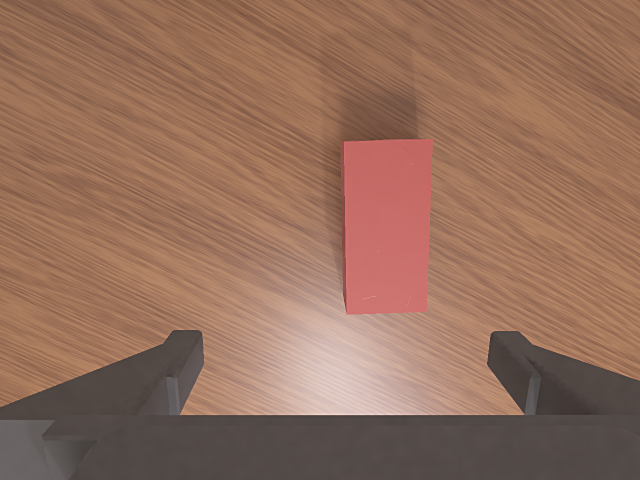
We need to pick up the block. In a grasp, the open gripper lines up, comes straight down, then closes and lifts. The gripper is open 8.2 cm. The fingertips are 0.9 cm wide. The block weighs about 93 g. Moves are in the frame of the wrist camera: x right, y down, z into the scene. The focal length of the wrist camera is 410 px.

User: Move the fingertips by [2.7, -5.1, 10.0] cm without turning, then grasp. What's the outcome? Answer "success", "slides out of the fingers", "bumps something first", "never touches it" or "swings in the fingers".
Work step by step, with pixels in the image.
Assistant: Open fingertips: [308, 202] and [461, 203]
Their height above the table: 1.1 cm
Way in: clear.
The fingers overlap it by 1.6 cm from their tips.
Width at the pads: 4.2 cm
Once gripped, the pads press on it head-on.
Weight: about 93 g
Center of mass: [383, 225], 1.2 cm horizontally from the middle of where it's gripped
The pads can hold that.
Answer: success
